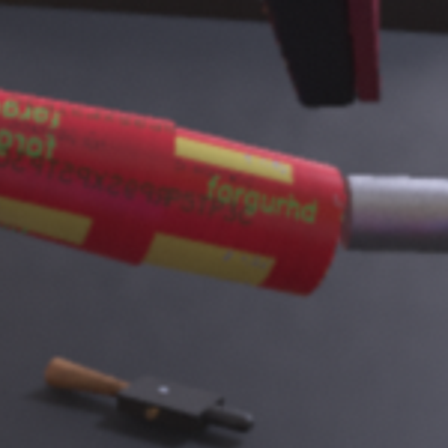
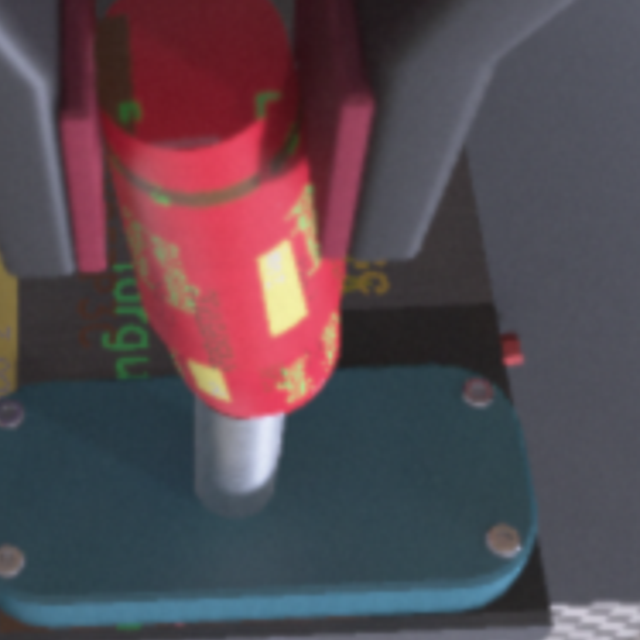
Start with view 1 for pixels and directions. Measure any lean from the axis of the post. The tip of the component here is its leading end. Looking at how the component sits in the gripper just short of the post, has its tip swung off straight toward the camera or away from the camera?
Its tip has swung 10° away from the camera.
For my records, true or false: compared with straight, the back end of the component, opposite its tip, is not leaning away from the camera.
True
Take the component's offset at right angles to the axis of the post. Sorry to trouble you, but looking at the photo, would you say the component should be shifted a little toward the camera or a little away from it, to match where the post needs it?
toward
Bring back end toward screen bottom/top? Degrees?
Toward screen bottom, 11°
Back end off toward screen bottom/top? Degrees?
Toward screen top, 11°
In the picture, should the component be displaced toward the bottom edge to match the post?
No
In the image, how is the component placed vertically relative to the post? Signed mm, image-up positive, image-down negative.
-2.7 mm
